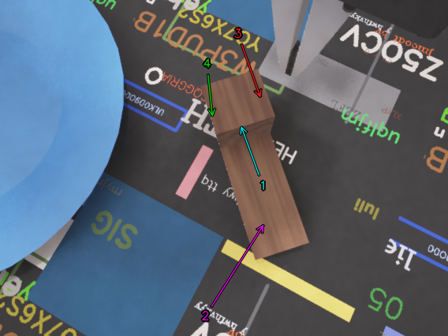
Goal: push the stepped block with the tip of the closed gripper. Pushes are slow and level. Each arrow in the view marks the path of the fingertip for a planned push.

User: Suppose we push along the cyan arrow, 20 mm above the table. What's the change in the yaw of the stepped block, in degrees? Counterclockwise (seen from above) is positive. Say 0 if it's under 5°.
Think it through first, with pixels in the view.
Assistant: The push goes from (259, 175) to (241, 127).
In the view, it goes mostly up.
The center of mass is at (248, 149).
The push's line passes through the center of mass.
Pushing up, through the center of mass, slides it with almost no turn.
Answer: 0
